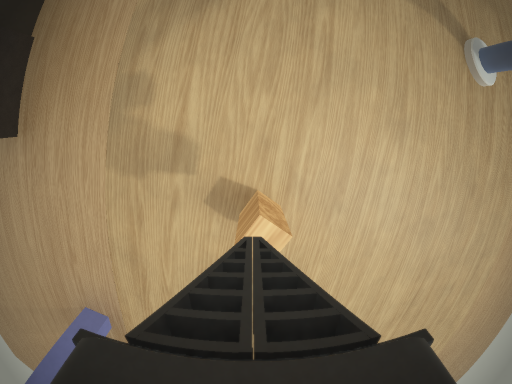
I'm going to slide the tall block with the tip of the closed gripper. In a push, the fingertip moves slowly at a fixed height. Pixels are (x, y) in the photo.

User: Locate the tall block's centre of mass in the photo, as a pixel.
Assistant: (261, 223)
